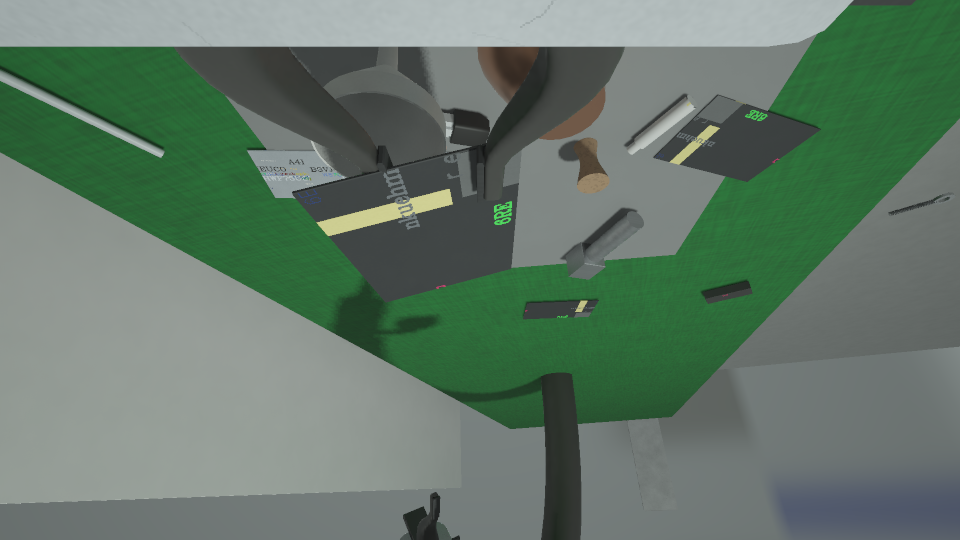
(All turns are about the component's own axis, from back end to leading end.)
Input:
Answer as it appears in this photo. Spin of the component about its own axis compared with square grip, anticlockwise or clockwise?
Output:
Anticlockwise

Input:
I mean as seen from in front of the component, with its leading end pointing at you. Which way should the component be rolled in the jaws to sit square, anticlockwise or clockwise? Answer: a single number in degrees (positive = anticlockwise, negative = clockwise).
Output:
15

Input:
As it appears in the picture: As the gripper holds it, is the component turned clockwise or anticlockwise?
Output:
Anticlockwise
